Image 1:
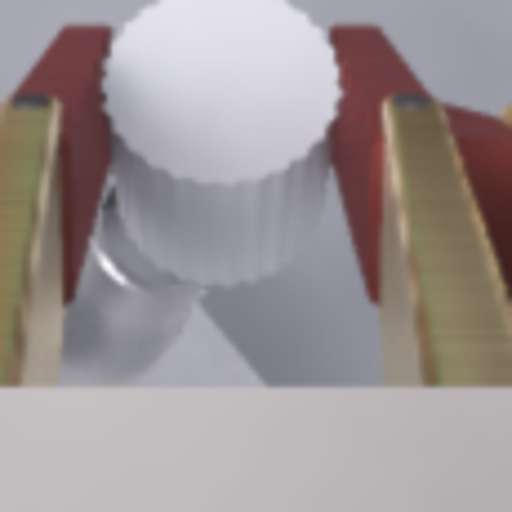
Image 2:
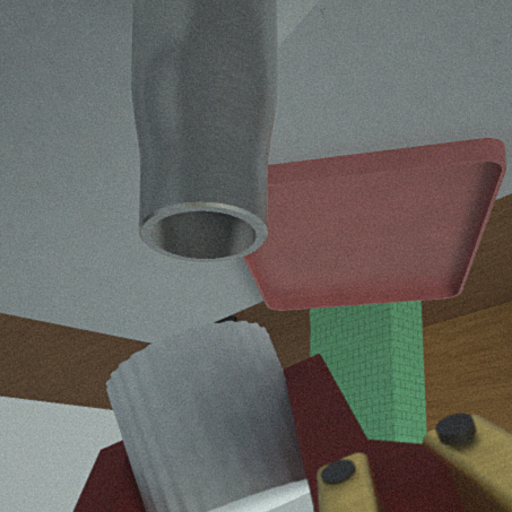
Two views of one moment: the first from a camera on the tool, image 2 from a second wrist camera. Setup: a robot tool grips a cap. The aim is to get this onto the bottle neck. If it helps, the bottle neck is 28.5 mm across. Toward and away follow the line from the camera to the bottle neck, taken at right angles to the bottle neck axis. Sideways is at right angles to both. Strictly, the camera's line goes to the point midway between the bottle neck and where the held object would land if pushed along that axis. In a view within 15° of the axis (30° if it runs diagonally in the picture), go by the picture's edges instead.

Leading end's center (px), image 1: [221, 187]
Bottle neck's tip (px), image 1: [161, 224]
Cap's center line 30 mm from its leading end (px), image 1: [221, 83]
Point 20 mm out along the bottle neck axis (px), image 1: [198, 174]
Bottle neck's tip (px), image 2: [203, 236]
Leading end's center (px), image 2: [188, 364]
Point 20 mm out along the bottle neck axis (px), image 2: [202, 324]
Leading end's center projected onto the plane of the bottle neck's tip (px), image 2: [190, 218]
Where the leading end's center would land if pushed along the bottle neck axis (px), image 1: [160, 267]

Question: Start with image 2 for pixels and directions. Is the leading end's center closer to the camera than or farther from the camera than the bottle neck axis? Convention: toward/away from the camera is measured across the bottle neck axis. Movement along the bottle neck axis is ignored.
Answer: Closer

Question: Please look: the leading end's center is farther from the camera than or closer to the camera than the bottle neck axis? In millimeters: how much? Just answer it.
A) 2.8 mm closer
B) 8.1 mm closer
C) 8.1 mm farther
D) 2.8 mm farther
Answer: B

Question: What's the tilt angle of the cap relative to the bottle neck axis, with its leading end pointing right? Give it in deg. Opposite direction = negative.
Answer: -20

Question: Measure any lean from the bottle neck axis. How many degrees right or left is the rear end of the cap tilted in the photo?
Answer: 20° right.

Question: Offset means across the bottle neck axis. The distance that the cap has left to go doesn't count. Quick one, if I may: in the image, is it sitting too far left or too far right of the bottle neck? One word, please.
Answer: left

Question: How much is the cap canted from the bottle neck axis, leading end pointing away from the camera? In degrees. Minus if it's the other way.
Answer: +7

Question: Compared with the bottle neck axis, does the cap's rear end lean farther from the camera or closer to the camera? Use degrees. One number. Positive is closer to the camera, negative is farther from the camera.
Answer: +7
